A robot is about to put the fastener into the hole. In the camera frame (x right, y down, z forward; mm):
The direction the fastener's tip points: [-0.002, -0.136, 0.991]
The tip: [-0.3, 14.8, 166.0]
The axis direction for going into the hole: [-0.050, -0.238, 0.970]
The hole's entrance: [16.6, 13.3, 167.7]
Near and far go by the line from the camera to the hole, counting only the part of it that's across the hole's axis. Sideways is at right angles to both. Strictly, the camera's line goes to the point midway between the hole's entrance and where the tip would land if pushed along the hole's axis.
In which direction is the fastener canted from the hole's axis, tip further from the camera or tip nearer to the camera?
further

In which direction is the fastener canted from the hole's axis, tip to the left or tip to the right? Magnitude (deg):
1° right

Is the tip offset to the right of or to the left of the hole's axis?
left
